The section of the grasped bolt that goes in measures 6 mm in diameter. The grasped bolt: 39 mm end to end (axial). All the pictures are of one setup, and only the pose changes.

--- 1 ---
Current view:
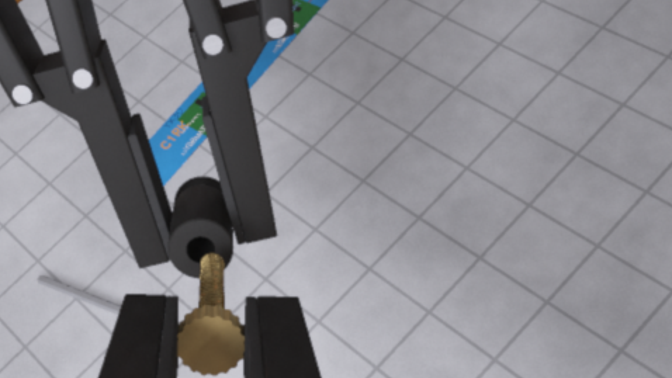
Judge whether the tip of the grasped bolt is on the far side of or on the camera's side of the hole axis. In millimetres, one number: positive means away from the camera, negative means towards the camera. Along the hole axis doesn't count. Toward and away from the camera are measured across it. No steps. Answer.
0.2

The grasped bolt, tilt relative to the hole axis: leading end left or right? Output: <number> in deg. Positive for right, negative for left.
0
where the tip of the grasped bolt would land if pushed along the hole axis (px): (212, 250)
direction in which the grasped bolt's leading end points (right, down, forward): [-0.01, -0.44, 0.90]

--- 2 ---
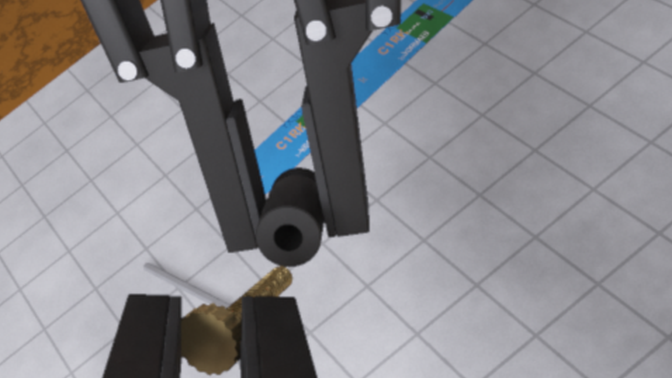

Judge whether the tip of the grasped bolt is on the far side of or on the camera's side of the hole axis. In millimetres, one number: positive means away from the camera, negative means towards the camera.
5.3

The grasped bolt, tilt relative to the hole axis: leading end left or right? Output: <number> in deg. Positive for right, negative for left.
17
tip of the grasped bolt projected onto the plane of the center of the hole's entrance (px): (287, 257)
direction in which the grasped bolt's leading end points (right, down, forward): [0.46, -0.35, 0.82]

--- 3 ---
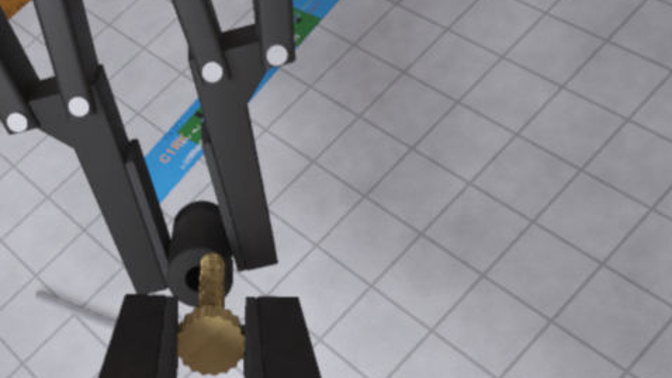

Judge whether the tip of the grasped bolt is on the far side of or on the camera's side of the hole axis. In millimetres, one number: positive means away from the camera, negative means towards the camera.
-4.6

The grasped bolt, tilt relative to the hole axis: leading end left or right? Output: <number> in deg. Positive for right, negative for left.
0
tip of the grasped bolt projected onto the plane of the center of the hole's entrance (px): (212, 263)
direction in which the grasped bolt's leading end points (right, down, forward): [-0.01, -0.44, 0.90]

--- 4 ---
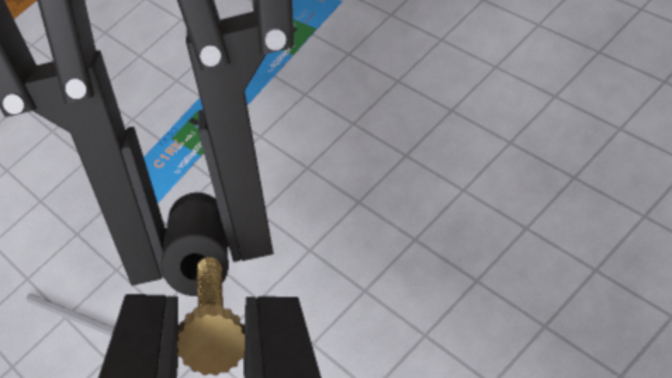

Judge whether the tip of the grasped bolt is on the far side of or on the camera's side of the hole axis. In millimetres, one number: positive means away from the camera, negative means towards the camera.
0.0

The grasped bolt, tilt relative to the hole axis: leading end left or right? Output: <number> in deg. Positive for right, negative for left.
-1
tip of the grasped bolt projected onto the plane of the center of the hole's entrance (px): (209, 267)
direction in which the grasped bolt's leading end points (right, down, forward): [-0.03, -0.41, 0.91]

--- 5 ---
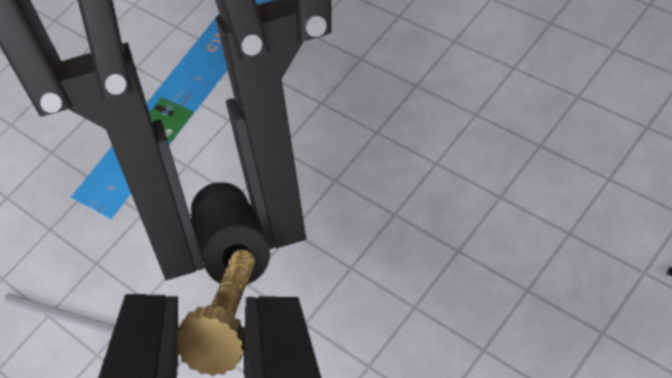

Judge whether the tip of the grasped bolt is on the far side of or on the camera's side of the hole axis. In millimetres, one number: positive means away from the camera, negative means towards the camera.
0.5

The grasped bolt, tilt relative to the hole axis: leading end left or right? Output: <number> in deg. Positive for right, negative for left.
19
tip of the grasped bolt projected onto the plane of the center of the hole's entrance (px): (242, 257)
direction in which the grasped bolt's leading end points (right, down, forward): [0.20, -0.47, 0.86]

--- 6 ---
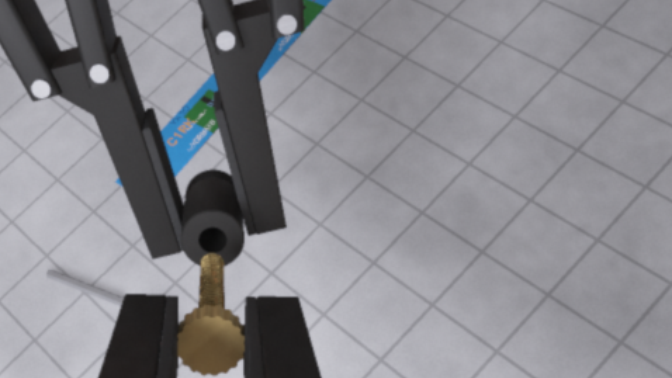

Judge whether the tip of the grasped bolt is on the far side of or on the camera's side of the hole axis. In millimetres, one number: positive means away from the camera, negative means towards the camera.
0.0

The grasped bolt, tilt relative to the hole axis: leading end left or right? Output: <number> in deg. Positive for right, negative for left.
0
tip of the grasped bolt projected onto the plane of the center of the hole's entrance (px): (212, 240)
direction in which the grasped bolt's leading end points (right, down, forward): [-0.01, -0.44, 0.90]

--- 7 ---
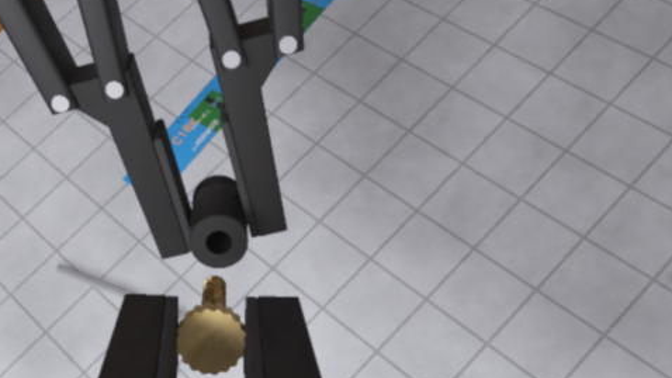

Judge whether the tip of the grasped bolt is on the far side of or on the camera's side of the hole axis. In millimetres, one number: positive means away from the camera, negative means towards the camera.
-1.7

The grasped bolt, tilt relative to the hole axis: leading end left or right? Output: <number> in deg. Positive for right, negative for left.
1
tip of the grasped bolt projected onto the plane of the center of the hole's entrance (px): (215, 237)
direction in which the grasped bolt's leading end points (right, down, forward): [0.01, -0.28, 0.96]

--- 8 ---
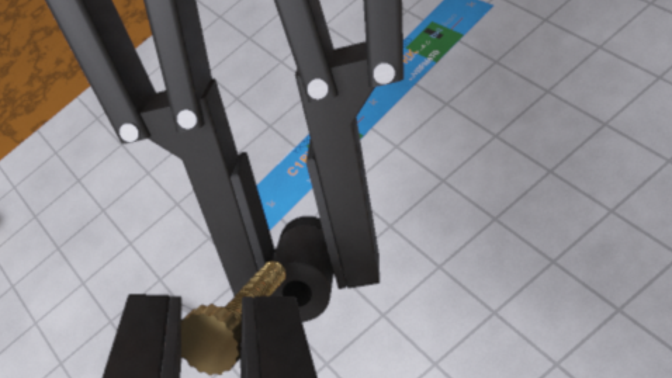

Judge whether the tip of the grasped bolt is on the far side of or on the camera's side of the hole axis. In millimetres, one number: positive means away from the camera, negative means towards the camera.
-5.9

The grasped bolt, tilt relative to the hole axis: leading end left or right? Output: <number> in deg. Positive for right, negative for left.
14
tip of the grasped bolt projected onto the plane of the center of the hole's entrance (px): (276, 266)
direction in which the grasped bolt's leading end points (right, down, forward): [0.41, -0.38, 0.83]
